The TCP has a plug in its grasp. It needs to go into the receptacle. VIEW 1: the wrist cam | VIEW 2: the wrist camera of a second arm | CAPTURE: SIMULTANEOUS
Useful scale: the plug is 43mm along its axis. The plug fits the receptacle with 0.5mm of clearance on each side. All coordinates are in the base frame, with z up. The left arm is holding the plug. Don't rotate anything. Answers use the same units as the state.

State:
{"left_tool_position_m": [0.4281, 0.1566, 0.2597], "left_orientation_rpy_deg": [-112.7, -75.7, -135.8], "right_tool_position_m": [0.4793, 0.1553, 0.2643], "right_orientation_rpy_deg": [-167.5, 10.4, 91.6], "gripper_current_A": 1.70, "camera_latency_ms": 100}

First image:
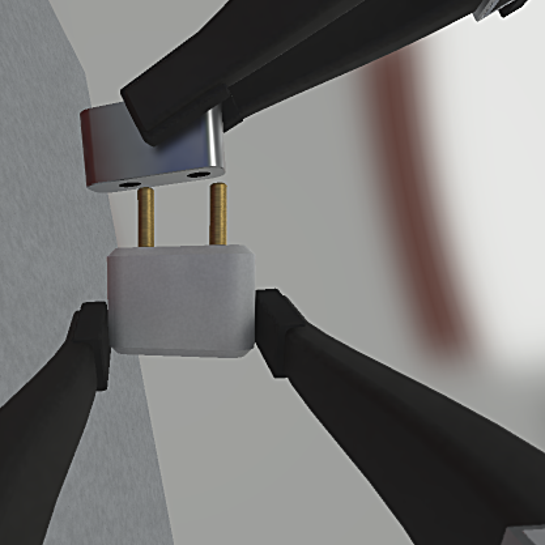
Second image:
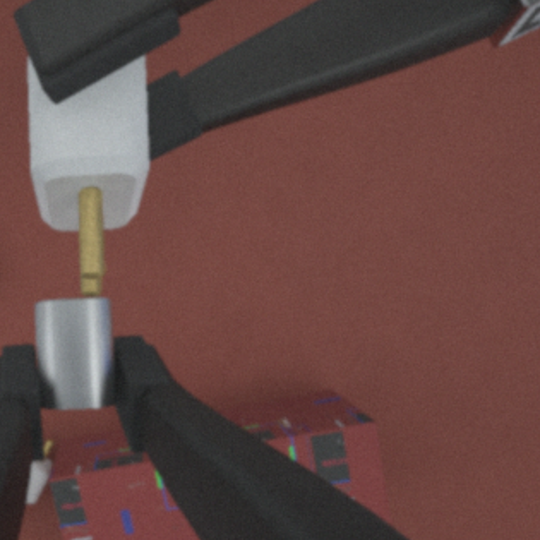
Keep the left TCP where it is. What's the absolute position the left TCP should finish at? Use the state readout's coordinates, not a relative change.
[0.4281, 0.1566, 0.2597]
